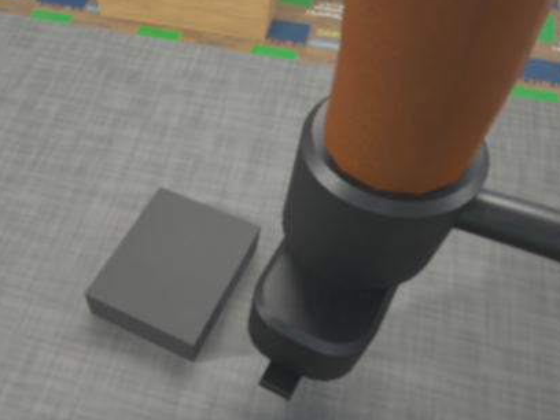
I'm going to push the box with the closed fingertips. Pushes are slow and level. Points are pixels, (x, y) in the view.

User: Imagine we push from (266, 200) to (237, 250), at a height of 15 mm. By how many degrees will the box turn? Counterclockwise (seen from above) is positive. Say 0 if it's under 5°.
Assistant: -14

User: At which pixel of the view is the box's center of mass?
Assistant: (175, 270)
